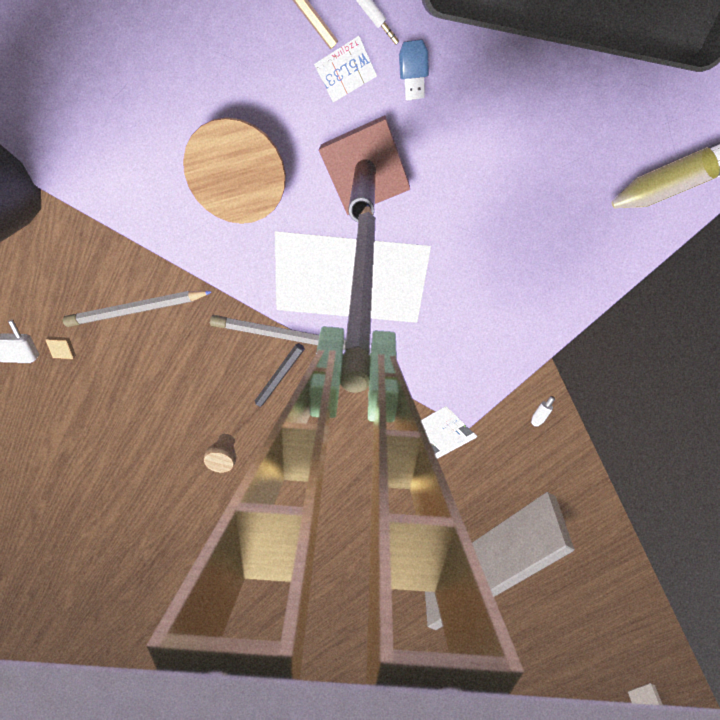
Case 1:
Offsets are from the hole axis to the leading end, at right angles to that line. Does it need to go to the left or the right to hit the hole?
left
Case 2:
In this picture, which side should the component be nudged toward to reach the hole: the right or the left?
It should be nudged toward the left.
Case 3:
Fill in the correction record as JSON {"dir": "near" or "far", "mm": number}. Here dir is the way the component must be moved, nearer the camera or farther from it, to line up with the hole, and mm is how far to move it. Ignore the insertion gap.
{"dir": "far", "mm": 3}
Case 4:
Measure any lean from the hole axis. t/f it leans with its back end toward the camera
false
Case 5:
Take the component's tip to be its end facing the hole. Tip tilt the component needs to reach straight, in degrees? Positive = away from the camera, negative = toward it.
+5°
